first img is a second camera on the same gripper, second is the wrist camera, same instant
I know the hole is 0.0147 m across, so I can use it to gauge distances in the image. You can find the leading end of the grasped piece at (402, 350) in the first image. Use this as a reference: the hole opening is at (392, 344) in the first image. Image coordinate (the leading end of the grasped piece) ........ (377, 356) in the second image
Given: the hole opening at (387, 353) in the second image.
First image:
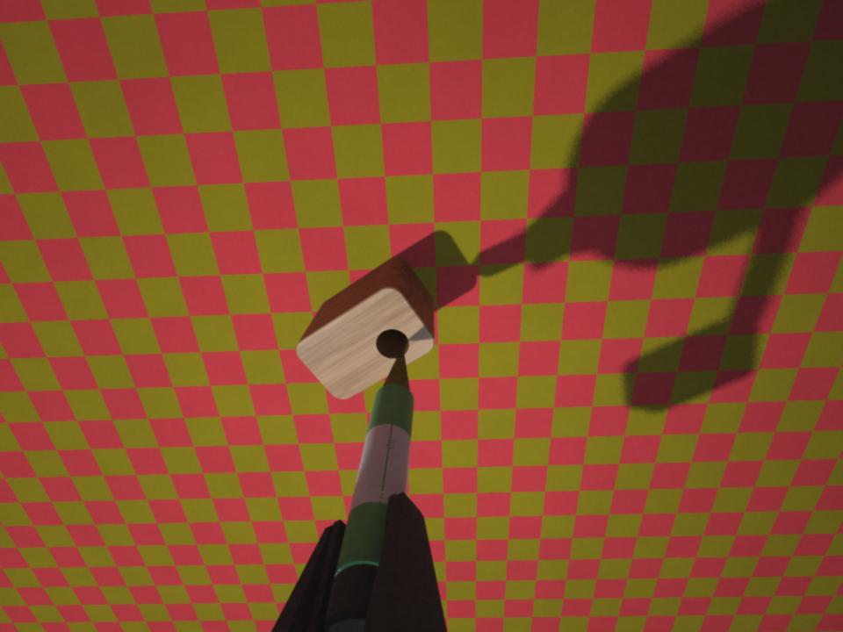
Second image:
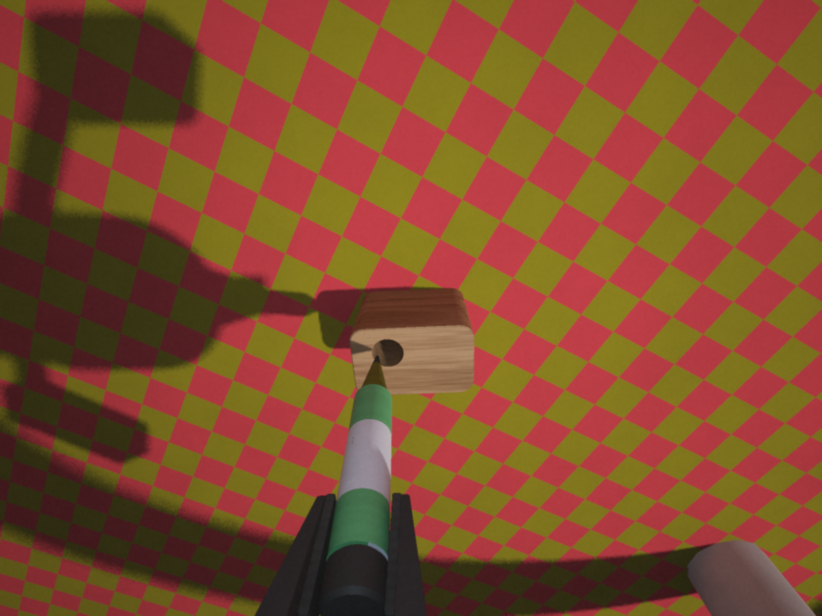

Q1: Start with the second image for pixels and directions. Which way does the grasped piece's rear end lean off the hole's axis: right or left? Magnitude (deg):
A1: Right, 2°

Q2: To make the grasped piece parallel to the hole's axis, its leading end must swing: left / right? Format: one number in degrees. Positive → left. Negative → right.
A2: -2

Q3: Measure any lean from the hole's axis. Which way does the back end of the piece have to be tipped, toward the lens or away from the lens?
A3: Away from the lens

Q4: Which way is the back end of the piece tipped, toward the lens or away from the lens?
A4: Toward the lens

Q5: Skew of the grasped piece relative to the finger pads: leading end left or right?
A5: Left

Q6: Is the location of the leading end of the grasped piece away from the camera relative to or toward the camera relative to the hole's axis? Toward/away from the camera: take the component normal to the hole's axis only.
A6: Toward
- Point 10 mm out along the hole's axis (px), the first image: (390, 355)
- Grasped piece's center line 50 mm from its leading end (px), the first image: (389, 434)
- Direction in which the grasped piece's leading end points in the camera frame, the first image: [0.04, -0.45, 0.89]
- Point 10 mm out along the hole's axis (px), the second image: (386, 364)
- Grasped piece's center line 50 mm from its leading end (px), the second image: (370, 430)
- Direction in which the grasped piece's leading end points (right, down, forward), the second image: [-0.03, -0.37, 0.93]
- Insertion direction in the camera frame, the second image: [0.02, -0.40, 0.91]
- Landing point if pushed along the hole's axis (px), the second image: (378, 349)
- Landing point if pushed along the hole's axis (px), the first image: (403, 343)

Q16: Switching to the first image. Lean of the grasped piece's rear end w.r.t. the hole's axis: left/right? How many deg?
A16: Left, 1°
